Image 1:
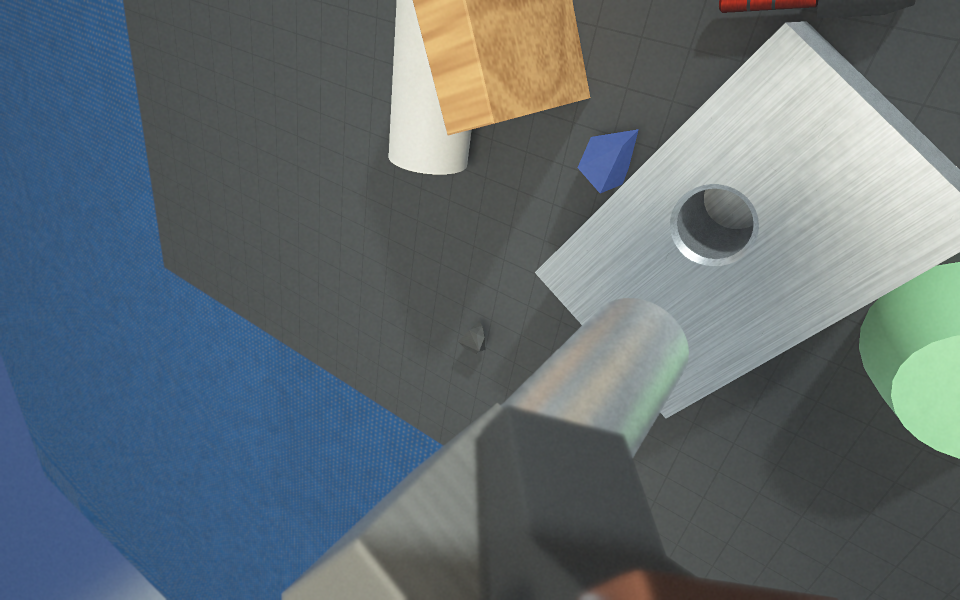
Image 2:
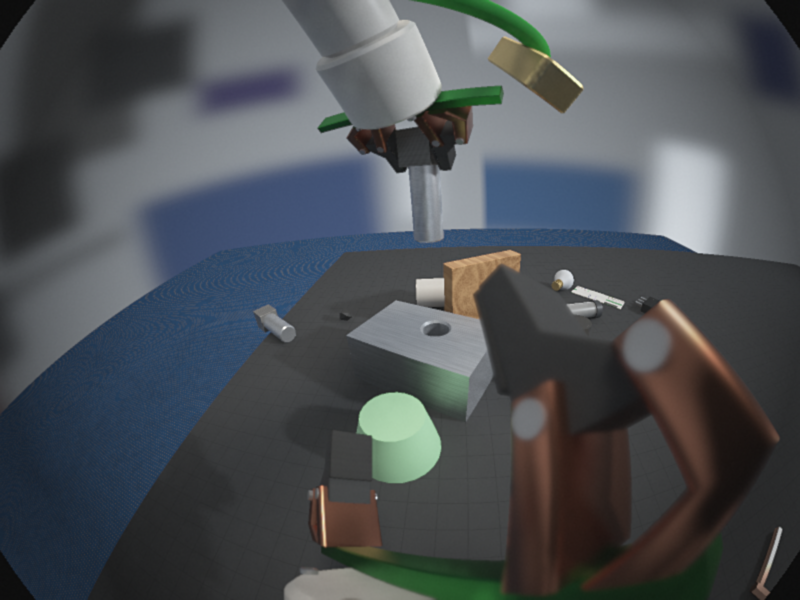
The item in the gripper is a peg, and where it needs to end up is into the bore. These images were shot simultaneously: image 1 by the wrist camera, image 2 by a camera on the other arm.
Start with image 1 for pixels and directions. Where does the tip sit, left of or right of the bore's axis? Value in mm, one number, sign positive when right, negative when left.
3.5
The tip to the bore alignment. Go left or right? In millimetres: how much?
left, 3.5 mm
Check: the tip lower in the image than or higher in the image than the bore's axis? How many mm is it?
lower, 2.9 mm
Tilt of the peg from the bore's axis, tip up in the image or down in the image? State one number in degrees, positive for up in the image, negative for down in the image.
0
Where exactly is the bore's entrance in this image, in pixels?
(712, 226)
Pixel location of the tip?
(637, 343)
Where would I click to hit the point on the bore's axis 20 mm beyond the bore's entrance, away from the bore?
(696, 244)
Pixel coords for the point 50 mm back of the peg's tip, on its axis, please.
(524, 486)
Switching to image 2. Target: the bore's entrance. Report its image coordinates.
(435, 328)
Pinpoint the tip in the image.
(428, 239)
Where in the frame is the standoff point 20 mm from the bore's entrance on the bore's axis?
(435, 307)
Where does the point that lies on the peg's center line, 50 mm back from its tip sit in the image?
(424, 171)
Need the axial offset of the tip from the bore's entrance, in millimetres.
79.1 mm
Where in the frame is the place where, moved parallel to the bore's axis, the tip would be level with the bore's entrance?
(433, 330)
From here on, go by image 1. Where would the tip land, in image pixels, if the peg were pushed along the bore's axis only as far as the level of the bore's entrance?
(722, 236)
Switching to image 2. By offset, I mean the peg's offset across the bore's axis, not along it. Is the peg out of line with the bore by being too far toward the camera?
Yes
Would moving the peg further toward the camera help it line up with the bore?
No
